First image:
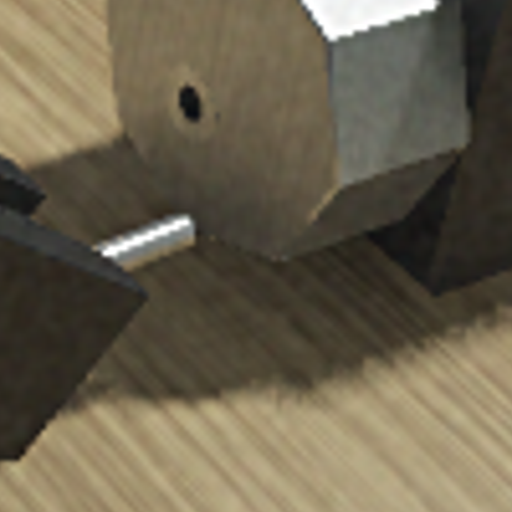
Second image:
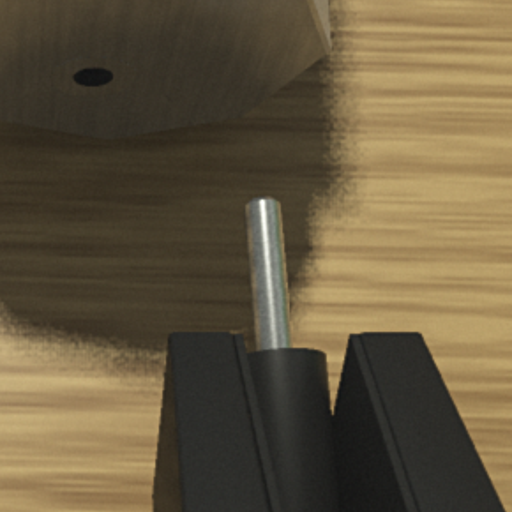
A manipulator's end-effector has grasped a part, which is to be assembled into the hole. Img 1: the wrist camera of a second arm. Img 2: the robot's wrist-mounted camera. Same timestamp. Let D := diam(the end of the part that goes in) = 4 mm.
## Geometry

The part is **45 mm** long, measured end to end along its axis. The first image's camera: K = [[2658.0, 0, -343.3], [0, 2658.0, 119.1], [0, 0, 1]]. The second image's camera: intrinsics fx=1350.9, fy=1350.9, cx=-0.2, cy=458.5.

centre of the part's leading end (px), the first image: (186, 229)
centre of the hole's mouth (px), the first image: (190, 103)
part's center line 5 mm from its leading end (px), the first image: (151, 242)
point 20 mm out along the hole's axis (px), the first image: (51, 146)
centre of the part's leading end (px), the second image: (261, 201)
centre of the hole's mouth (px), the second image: (93, 76)
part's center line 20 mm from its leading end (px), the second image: (276, 378)
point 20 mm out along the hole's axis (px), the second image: (95, 248)
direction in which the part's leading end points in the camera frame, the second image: [-0.05, -0.98, 0.18]
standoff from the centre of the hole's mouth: 14.3 mm
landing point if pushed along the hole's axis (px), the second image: (256, 79)
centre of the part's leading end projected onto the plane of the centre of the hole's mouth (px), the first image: (288, 195)

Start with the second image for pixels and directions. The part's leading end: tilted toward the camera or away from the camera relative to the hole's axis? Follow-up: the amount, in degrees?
1.2 degrees toward

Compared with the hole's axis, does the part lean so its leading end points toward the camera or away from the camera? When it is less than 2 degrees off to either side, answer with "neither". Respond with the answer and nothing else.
neither

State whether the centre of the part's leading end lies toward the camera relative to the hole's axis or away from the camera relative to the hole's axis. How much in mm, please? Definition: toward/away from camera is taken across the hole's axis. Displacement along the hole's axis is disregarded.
3.3 mm away

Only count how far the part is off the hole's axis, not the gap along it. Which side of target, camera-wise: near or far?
Far.

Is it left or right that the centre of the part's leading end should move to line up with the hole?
left

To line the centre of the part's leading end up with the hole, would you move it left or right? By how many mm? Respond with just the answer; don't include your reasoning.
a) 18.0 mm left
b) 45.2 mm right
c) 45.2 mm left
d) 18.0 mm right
a

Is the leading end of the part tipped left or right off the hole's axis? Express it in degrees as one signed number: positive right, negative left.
-2.6

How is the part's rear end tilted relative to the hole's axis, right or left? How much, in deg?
2.6 degrees right
